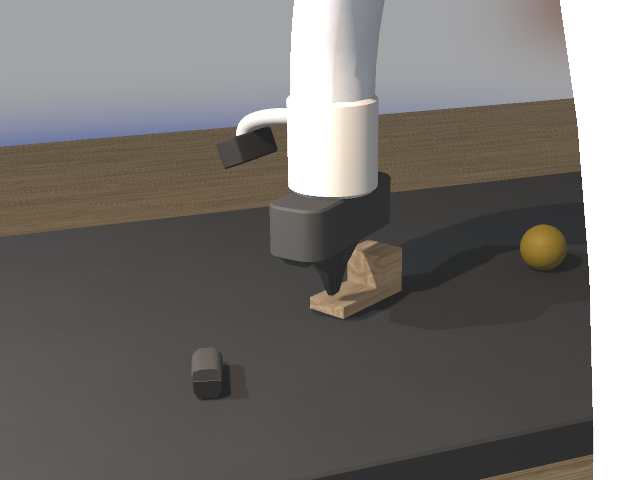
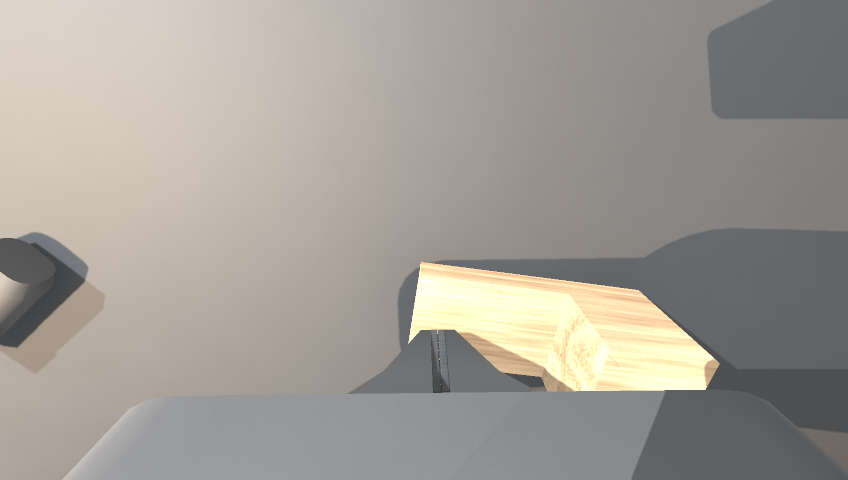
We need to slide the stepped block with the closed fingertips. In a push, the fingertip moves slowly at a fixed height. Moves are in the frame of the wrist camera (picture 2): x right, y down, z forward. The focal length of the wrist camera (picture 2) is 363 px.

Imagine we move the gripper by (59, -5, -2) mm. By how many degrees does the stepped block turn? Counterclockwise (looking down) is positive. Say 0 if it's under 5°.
-21

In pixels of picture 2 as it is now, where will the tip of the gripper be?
(611, 319)

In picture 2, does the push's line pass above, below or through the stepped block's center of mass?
Above it

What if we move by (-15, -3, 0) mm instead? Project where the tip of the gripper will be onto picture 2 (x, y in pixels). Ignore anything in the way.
(394, 324)
